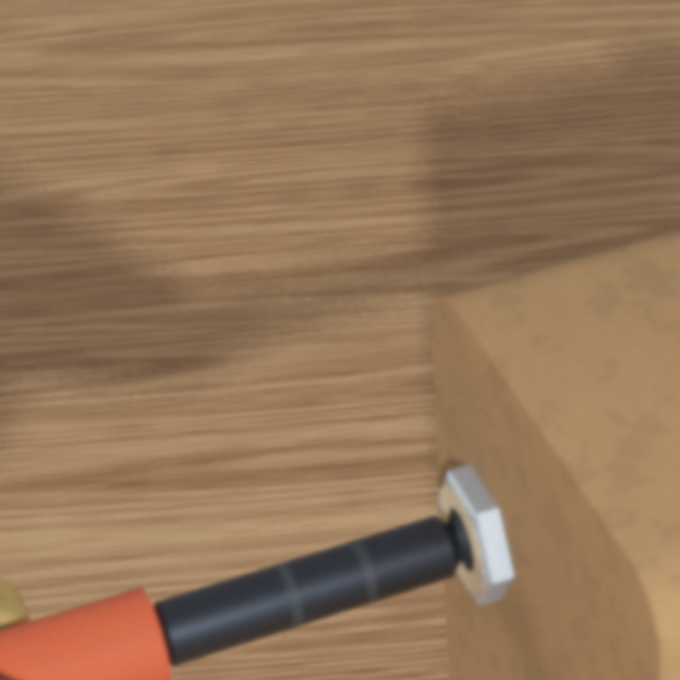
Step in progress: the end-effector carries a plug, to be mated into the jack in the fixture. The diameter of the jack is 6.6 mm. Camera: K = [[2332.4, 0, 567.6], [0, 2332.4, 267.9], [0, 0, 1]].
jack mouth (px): [461, 539]
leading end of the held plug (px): [452, 543]
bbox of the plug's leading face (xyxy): [443, 521, 460, 565]
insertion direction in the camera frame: [0.91, -0.25, 0.33]
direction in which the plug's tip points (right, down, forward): [0.91, -0.25, 0.33]
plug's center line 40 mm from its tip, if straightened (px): [50, 670]
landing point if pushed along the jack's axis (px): [461, 540]
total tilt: 0 degrees
